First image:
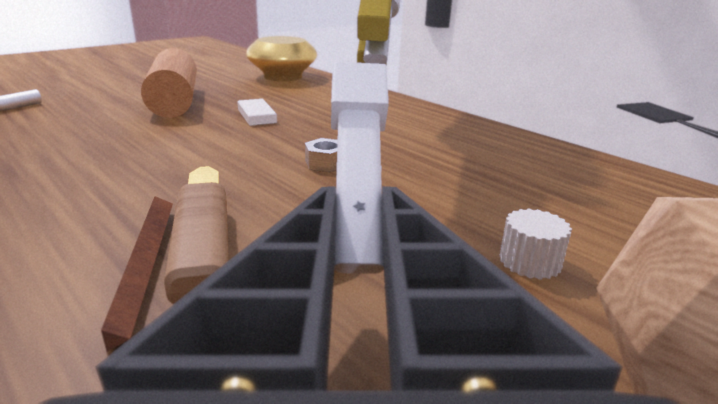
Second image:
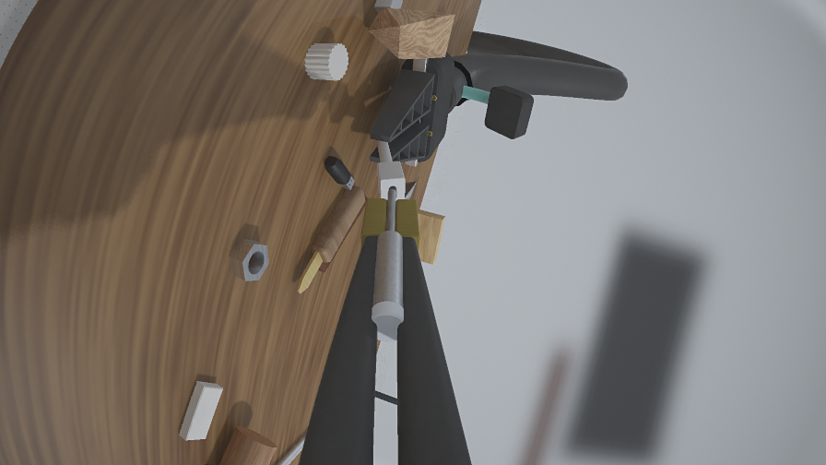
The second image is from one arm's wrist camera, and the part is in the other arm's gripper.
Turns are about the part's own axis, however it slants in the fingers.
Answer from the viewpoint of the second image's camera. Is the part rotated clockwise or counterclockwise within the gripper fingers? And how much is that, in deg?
3° counterclockwise

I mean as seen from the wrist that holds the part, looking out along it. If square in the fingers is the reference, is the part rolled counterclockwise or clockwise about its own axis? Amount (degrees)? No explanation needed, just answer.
3° clockwise

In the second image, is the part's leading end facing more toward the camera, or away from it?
toward

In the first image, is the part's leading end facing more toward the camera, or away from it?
away
